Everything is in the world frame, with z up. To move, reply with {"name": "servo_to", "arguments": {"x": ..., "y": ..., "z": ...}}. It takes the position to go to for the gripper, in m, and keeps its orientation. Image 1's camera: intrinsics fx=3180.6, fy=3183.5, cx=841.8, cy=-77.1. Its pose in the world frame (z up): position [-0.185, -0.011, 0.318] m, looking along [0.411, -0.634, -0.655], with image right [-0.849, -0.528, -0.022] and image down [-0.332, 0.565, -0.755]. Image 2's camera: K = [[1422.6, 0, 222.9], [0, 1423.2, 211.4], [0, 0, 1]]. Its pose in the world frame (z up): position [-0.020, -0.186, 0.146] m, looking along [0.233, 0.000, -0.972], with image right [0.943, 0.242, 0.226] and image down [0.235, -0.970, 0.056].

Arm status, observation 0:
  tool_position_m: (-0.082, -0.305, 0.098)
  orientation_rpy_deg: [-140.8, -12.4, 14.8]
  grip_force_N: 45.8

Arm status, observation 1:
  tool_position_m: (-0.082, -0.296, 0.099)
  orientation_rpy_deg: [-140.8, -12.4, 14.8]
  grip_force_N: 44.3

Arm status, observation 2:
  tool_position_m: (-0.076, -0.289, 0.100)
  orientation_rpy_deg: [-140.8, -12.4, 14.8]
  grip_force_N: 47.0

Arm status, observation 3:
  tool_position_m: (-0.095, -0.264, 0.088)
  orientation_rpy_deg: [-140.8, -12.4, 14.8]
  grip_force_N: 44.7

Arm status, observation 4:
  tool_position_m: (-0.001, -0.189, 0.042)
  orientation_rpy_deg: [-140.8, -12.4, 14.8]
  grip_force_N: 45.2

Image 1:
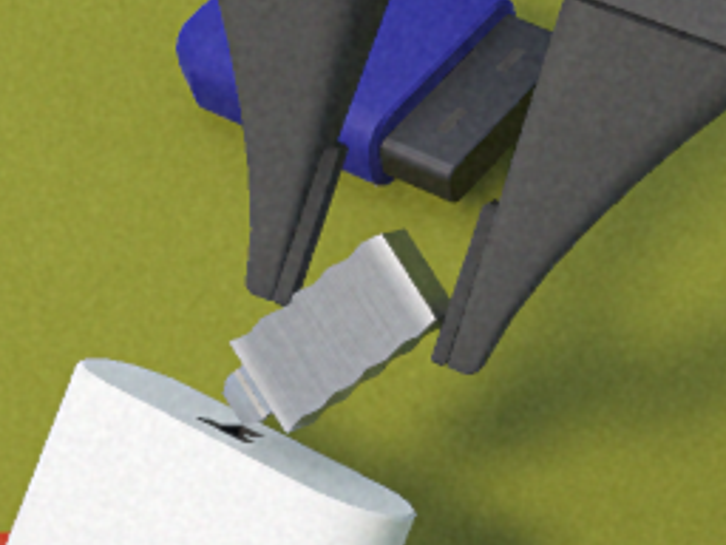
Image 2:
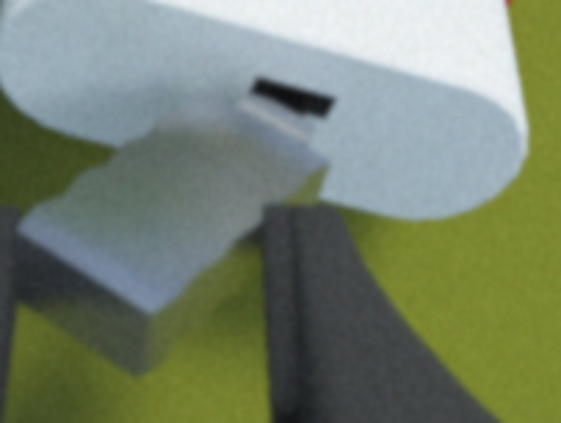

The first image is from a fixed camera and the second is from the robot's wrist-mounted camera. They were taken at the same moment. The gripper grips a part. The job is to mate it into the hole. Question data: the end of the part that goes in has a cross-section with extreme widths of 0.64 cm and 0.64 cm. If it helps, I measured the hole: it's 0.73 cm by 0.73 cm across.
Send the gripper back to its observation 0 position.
{"name": "servo_to", "arguments": {"x": -0.082, "y": -0.305, "z": 0.098}}
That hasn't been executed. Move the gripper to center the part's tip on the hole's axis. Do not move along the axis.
{"name": "servo_to", "arguments": {"x": -0.001, "y": -0.190, "z": 0.041}}
